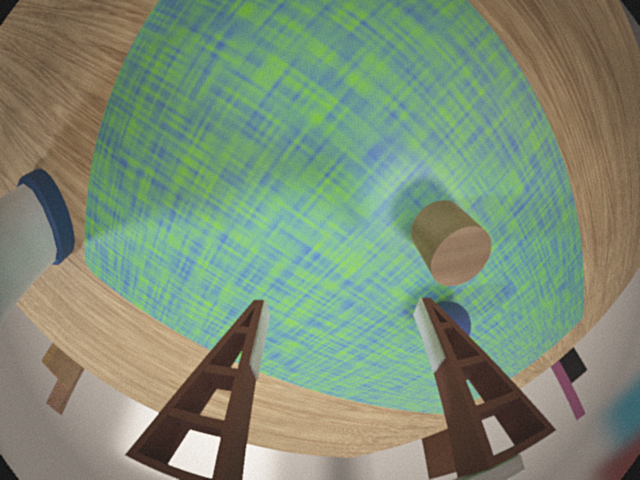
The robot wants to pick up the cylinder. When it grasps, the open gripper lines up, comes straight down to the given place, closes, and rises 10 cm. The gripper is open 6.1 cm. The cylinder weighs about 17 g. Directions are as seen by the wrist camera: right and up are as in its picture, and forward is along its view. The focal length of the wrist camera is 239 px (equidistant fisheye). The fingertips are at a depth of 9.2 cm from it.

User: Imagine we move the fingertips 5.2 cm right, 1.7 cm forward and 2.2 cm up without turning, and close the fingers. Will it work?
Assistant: Yes.

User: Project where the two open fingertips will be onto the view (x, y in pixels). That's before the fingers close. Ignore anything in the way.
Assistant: [386, 251] and [487, 250]

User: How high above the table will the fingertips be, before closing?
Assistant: 2.0 cm

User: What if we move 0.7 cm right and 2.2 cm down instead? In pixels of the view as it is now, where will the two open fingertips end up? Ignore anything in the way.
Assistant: [287, 356] and [425, 350]

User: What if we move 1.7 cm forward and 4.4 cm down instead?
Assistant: [280, 378] and [395, 375]

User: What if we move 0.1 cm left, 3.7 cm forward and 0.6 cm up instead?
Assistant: [280, 278] and [389, 278]
